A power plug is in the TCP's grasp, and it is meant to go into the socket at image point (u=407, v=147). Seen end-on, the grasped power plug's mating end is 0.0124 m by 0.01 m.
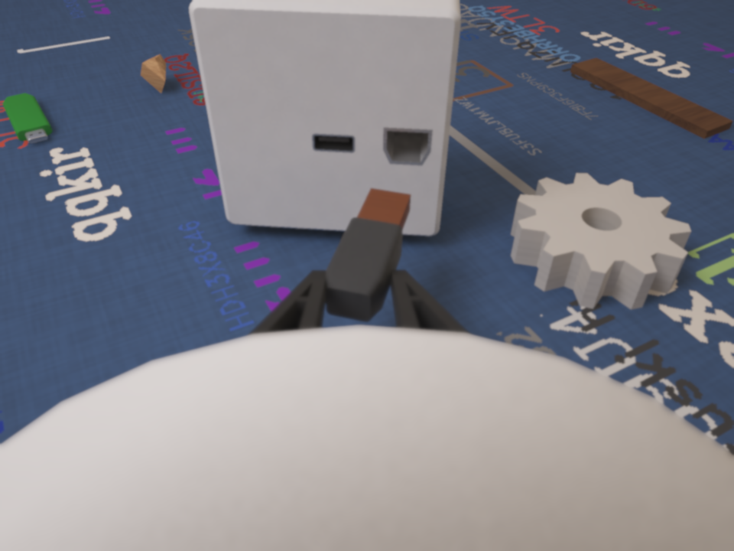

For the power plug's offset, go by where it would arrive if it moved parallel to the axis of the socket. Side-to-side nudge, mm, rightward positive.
3.5 mm
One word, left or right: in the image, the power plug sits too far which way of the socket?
left
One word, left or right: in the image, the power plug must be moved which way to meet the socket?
right
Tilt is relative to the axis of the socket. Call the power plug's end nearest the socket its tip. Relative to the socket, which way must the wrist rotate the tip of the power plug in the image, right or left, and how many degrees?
Left, 10 degrees
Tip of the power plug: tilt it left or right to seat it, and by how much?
Left by 10°
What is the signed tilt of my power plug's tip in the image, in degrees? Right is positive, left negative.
10°
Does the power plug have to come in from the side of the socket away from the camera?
Yes
